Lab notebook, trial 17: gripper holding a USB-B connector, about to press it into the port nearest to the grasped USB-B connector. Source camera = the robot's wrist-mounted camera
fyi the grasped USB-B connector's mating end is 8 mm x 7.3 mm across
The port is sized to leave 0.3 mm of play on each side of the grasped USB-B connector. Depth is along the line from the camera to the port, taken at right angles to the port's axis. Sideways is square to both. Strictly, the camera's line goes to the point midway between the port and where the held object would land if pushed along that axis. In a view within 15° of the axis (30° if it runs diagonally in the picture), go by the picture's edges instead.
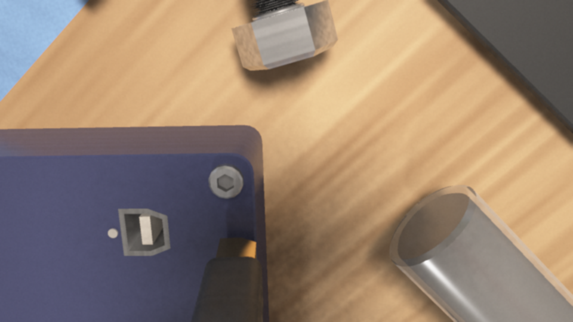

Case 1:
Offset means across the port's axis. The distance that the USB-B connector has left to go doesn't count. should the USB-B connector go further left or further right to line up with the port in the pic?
further left

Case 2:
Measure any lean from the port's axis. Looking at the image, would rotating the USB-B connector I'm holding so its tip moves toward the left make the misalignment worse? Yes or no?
Yes

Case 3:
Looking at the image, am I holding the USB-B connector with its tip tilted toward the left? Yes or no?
Yes
